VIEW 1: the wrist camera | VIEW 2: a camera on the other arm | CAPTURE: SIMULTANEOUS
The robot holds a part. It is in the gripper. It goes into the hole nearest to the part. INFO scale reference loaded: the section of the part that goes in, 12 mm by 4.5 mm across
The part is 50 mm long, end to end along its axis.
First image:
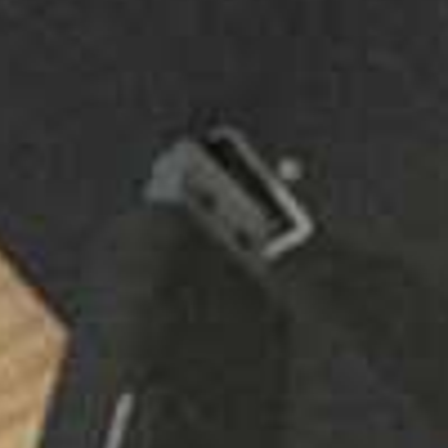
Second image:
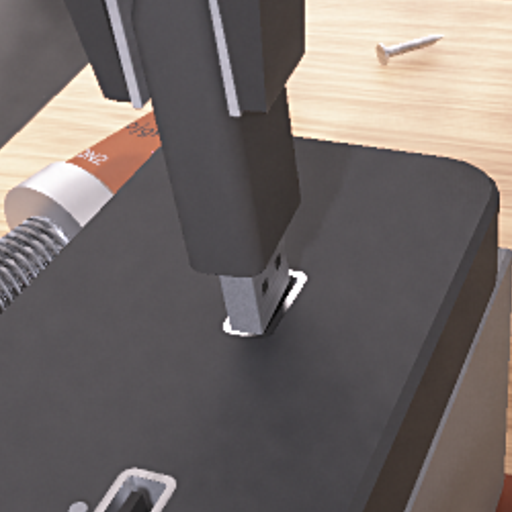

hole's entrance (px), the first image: (242,193)
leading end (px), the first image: (213,190)
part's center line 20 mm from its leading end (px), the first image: (183,356)
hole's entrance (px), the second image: (265,301)
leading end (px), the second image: (261,305)
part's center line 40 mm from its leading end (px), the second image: (209,23)
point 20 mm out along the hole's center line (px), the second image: (243,180)
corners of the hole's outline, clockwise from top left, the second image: (267,271), (300,277), (264,334), (229,327)
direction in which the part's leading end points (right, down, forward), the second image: [0.03, 0.73, 0.68]
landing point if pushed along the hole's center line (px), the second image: (263,316)
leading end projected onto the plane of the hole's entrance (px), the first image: (216,176)
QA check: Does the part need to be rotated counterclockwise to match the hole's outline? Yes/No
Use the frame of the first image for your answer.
No
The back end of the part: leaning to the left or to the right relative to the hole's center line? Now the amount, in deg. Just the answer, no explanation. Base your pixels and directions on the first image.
0.0°
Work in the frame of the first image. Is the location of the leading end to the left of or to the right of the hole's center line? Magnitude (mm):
left, 2.7 mm
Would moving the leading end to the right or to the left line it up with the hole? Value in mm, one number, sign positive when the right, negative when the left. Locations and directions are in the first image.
2.7
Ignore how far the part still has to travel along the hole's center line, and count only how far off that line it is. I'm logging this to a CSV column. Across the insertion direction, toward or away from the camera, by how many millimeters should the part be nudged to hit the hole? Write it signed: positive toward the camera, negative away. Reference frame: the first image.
-1.5
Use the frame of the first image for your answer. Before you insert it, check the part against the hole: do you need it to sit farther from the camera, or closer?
Farther
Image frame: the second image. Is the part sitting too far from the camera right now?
No
